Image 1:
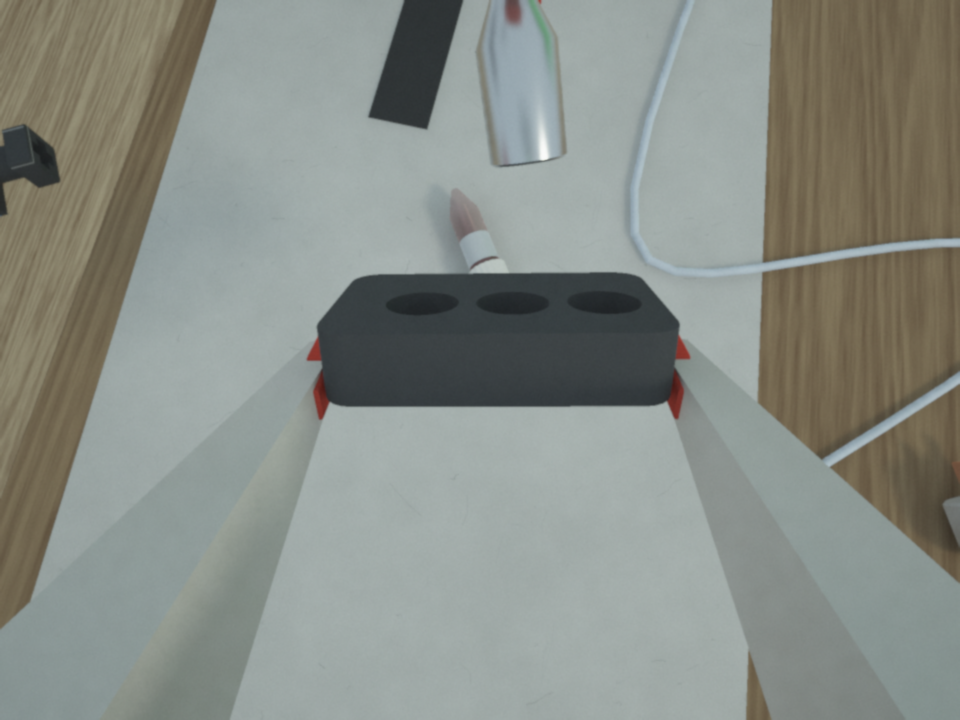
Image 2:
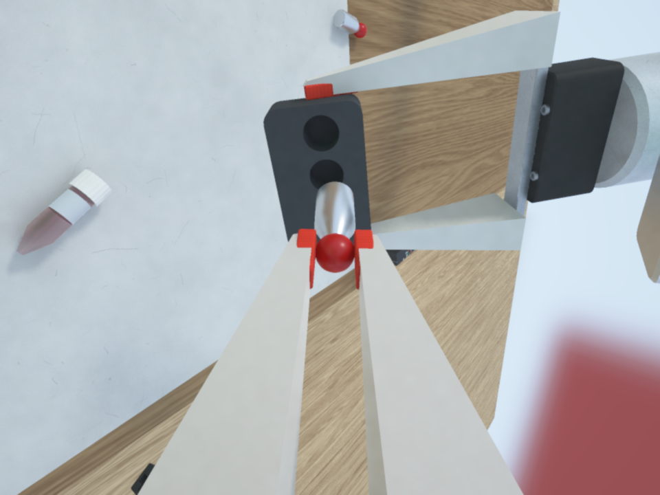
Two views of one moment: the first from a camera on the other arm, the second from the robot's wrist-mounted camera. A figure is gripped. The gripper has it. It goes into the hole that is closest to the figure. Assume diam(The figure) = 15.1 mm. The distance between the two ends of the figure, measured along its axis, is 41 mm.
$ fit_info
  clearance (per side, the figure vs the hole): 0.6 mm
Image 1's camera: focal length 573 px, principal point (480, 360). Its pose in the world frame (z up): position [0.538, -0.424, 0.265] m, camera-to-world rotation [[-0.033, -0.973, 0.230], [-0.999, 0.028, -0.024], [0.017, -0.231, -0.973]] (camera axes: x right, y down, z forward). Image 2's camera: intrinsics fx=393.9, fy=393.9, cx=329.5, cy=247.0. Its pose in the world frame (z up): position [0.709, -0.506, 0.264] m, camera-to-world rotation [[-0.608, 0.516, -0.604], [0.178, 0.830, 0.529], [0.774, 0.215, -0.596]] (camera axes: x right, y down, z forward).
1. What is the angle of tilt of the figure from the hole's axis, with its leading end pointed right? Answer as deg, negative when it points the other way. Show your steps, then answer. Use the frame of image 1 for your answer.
Leading end at (528, 161)
20 mm back along its center line: (516, 45)
If it were straight, that would be at (530, 44)
The difference has a component of 14.3 px left
At about 5.55 px/mm, that's 14.3 / 5.55 = 2.6 mm
Its tail end leans asin(2.6 / 20) = 7° that way, so its leading end points right
Answer: 7
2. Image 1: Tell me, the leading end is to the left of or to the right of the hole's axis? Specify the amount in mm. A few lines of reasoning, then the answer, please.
Leading end at (528, 161), hole at (512, 302)
Gap along the axis ≈ 30.3 mm
Pushed straight in, it lands at (526, 308)
Its miss has a component of 13.3 px right
Scale that way ≈ 4.56 px/mm
Offset = 13.3 / 4.56 = 2.9 mm
Answer: 2.9 mm right
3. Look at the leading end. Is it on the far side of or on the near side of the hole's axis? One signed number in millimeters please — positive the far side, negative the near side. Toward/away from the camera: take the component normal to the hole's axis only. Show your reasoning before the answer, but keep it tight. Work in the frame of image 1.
Image 1: leading end at (528, 161), hole at (512, 302)
Image 2: leading end at (334, 197), hole at (326, 175)
Let g be the gap along the axis, d the offset away from image 1's camera, and s the offset to the right in image 1
s ≈ 2.9 mm
In image 1 it looks 27.4 mm out along the axis: 0.95 g + 0.31 d = 27.4
In image 2 it looks 3.9 mm across the axis (right is positive): -0.99 d - 0.14 s = 3.9
Solving: g = 30.3 mm, d = -4.3 mm
Answer: -4.3
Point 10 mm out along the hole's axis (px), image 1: (513, 258)
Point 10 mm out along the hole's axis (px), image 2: (326, 184)
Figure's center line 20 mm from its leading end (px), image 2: (334, 227)
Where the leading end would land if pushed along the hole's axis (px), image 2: (335, 169)
